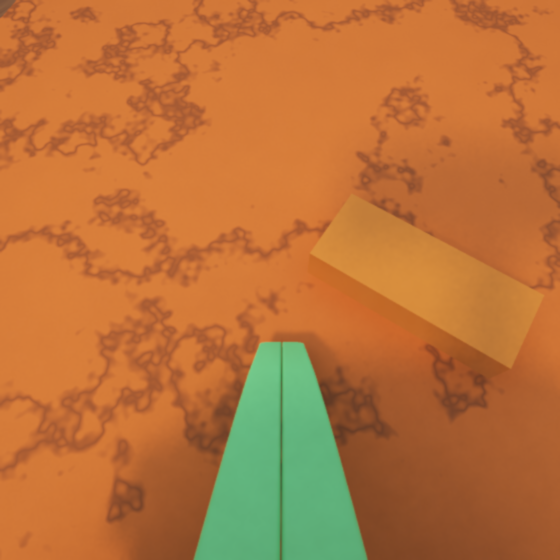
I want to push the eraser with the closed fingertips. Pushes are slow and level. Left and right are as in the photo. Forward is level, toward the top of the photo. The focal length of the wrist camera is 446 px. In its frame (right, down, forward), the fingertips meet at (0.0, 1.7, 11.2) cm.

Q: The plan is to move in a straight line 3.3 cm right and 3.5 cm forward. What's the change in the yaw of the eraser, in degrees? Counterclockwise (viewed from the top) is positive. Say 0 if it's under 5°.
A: -44

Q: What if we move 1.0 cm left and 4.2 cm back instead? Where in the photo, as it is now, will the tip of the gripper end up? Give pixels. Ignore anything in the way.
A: (235, 539)

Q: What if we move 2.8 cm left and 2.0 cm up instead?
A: (147, 324)
